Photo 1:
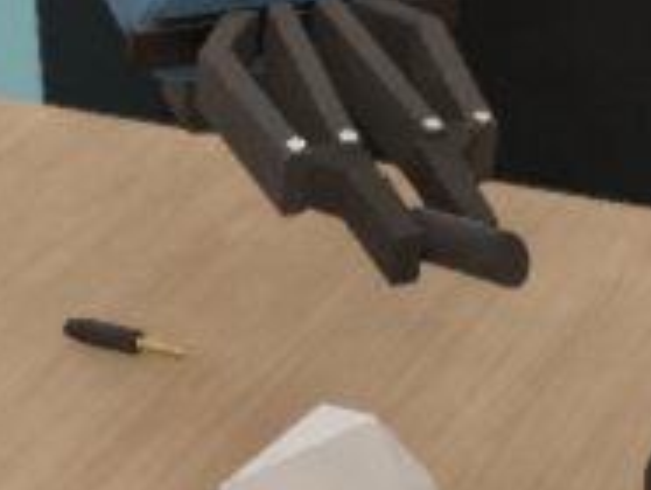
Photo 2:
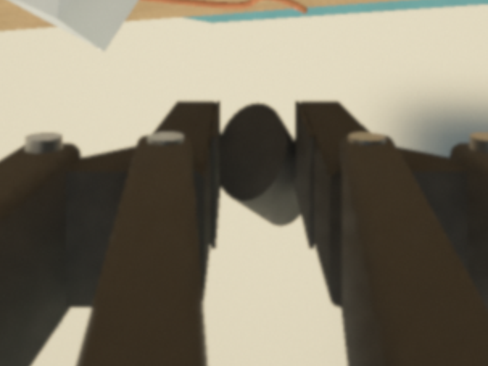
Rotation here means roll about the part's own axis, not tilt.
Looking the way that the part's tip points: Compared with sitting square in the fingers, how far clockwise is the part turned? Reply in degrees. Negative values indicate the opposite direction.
17
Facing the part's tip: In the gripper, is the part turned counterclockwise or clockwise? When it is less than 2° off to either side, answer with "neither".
Counterclockwise
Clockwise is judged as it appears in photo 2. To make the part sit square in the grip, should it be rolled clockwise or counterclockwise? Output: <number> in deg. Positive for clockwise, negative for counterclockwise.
-17
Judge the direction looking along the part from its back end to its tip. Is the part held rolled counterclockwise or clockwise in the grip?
Clockwise
